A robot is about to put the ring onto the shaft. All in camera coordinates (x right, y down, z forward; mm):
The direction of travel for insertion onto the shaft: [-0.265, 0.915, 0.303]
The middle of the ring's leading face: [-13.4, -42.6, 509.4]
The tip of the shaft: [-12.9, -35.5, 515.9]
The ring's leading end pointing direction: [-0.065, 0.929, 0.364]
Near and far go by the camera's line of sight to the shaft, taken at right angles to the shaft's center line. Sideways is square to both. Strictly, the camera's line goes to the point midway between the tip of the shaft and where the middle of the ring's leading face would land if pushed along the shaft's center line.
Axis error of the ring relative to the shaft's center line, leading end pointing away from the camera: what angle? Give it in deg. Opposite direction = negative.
4
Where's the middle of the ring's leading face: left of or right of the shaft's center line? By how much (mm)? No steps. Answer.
left, 3 mm
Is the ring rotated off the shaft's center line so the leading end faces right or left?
right
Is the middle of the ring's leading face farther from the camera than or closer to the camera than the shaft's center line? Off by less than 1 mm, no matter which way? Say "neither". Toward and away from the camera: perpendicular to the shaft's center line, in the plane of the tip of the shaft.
closer
